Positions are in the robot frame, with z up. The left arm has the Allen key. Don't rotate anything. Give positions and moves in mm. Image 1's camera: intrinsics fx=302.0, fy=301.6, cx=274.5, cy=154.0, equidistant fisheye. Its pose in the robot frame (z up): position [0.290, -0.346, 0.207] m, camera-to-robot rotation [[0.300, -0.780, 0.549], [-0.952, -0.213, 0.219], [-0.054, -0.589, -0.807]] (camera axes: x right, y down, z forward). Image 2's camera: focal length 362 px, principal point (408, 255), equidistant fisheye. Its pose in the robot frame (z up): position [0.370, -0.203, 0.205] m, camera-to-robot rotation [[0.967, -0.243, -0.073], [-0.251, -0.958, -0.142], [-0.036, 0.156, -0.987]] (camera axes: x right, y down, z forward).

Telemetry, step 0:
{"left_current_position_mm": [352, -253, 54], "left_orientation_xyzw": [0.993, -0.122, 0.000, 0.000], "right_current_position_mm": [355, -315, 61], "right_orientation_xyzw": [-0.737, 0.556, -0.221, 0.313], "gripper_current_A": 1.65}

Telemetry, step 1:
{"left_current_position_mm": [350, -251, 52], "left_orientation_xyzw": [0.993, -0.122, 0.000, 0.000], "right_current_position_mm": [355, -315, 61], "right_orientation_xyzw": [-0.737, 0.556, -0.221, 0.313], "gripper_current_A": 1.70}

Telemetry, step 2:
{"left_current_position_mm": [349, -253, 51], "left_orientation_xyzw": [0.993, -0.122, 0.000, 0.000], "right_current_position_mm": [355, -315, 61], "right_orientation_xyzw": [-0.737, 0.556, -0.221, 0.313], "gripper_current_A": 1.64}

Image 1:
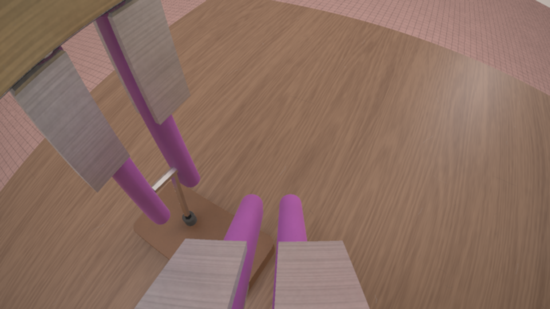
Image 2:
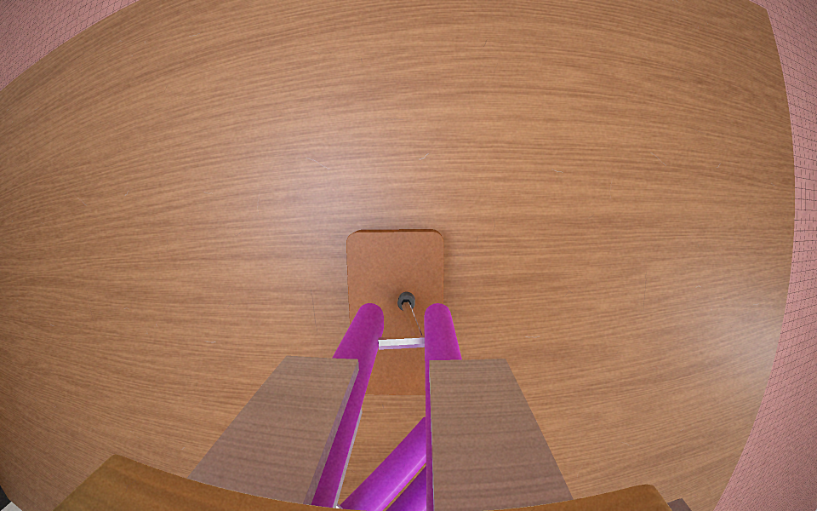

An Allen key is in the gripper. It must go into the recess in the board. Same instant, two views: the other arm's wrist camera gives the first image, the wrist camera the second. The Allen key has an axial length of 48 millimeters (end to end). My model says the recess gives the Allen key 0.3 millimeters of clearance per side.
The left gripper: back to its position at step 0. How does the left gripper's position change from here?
[3, 0, 3]
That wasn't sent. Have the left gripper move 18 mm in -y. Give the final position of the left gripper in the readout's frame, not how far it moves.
[349, -271, 51]
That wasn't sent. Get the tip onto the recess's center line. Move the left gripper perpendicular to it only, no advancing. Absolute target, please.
[349, -253, 51]
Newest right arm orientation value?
[-0.737, 0.556, -0.221, 0.313]
